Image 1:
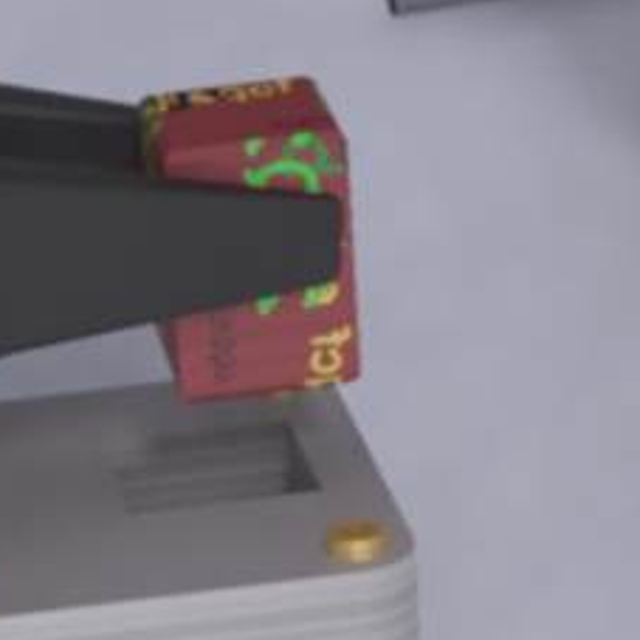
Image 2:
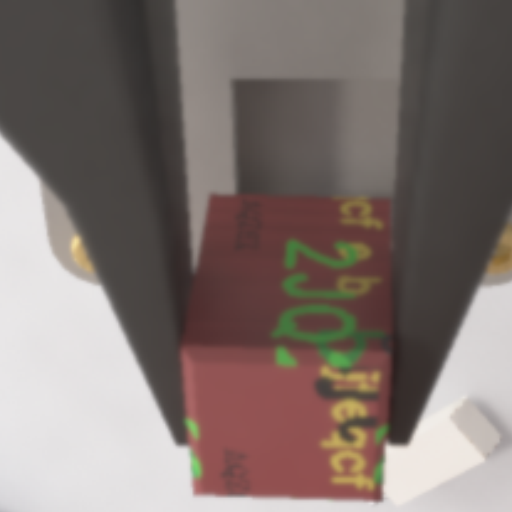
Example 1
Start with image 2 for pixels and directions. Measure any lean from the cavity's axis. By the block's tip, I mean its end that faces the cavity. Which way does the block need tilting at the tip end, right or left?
Left
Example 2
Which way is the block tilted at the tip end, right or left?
Right
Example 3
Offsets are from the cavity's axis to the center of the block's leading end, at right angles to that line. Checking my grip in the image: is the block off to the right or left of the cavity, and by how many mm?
Left, 3 mm
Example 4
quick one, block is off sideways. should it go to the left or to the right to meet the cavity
to the right
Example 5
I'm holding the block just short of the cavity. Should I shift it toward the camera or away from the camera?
I should shift it toward the camera.
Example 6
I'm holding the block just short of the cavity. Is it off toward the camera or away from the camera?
It's off away from the camera.
